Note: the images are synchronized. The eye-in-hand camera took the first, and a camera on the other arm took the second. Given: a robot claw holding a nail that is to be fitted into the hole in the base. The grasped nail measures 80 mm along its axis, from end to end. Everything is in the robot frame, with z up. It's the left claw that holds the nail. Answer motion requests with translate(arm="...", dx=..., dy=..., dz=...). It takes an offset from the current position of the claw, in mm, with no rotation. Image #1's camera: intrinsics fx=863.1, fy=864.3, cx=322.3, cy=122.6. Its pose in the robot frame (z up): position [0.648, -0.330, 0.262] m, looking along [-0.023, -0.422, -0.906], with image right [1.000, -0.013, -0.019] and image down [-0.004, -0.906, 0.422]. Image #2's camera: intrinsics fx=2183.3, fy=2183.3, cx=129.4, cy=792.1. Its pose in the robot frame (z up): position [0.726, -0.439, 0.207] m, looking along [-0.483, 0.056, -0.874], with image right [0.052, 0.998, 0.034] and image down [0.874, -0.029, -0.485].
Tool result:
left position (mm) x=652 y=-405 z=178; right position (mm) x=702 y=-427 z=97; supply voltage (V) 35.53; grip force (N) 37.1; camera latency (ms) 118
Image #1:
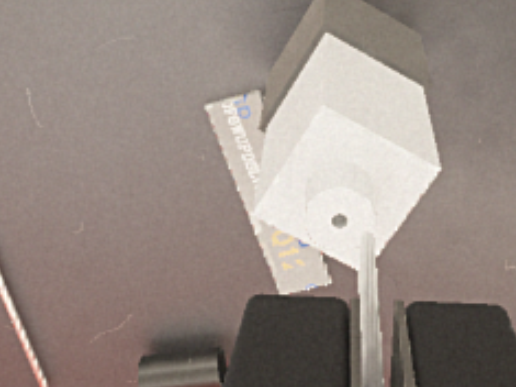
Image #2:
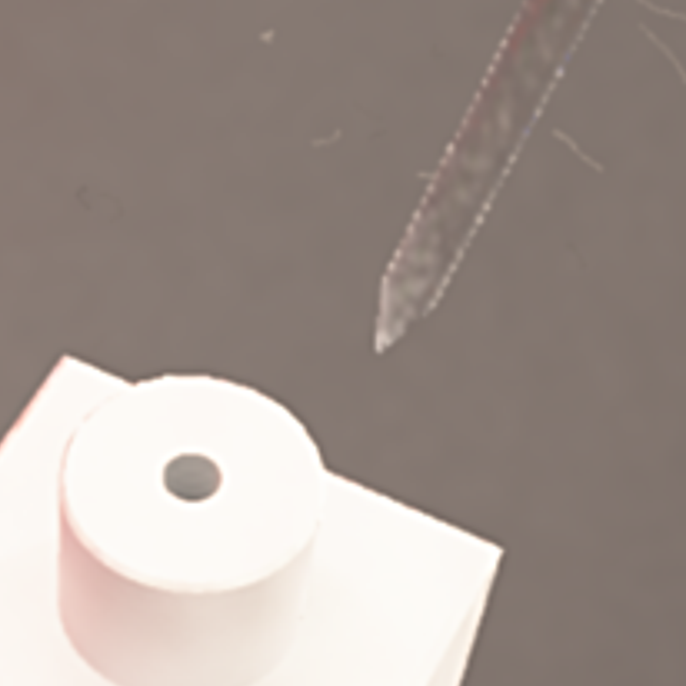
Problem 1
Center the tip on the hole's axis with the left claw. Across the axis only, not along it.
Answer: translate(arm="left", dx=-5, dy=-8, dz=0)
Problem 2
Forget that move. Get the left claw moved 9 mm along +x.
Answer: translate(arm="left", dx=9, dy=0, dz=0)
